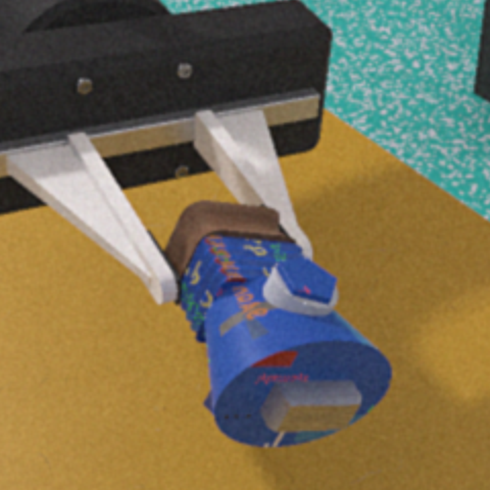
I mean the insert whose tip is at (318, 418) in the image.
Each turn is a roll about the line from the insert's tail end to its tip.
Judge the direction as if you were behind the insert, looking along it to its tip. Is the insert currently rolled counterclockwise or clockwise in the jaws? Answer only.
Counterclockwise
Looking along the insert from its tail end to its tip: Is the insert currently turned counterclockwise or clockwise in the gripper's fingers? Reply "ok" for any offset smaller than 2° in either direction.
Counterclockwise
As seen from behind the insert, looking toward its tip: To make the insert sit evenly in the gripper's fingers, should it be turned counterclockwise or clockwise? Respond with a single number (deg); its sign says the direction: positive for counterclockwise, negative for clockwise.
-19
